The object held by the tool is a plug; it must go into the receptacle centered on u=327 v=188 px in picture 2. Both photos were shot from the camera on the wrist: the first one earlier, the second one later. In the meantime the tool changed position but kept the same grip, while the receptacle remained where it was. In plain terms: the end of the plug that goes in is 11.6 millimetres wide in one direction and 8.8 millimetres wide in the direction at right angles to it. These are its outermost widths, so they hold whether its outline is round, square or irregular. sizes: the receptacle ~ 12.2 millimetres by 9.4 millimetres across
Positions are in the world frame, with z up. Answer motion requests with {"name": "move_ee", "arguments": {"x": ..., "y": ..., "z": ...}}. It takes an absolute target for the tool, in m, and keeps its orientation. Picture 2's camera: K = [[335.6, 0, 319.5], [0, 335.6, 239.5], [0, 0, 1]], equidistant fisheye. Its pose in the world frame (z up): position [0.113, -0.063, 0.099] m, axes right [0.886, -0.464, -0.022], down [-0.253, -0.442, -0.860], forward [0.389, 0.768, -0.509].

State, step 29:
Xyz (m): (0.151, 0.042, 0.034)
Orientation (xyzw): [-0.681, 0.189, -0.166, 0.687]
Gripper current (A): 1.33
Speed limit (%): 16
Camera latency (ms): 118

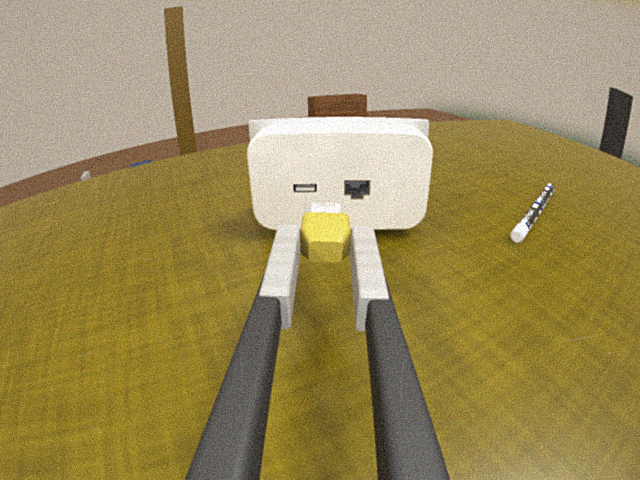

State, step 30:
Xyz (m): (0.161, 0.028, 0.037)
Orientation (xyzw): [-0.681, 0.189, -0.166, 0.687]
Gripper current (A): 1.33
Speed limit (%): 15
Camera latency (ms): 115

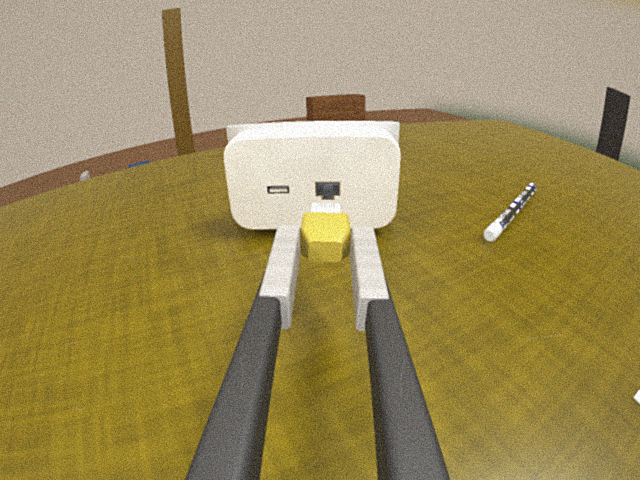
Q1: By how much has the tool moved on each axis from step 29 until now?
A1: (0.010, -0.014, 0.003)
